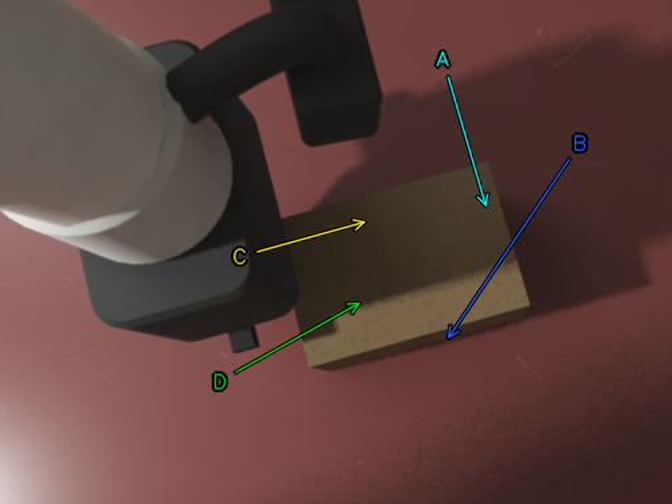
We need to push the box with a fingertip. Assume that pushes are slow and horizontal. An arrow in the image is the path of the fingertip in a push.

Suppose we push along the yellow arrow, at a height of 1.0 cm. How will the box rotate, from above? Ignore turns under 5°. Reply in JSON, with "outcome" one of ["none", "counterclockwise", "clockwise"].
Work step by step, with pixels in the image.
The push goes from [256, 251] to [364, 222].
In the image, it goes mostly right.
The center of mass is at [405, 272]. Projected to the push's height, it's at [407, 276].
The push's line passes above the center of mass.
Pushing right, above the center of mass, turns it clockwise.
Answer: {"outcome": "clockwise"}
